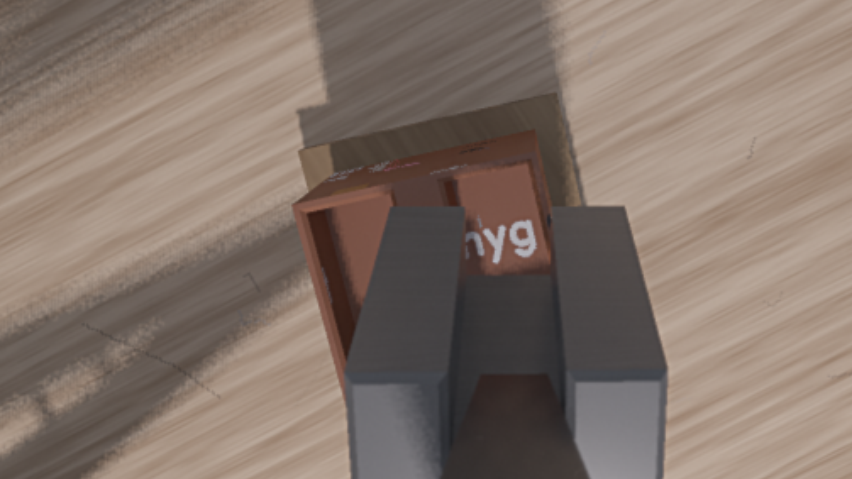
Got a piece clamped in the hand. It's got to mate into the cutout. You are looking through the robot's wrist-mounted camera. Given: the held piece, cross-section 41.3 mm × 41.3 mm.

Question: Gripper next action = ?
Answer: Tilt the piece's tail end 10° up in the image, pivoting on its tip. Twist it 13° counterclockwise, as seen from its tail end. Shift the piece 13.9 mm left and 2.8 mm down in the image. Then guide it straight in.
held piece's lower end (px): [509, 310]
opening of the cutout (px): [443, 297]
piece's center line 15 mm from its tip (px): [509, 345]
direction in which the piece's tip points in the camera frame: [-0.05, -0.38, 0.92]
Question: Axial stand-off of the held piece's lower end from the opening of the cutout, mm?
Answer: Can't tell exactly from nearly end-on: roughly 11 to 37 mm. A side view would settle it.
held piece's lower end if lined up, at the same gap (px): [433, 326]
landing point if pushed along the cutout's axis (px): [511, 283]
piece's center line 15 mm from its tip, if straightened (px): [507, 330]
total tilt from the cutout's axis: 11°
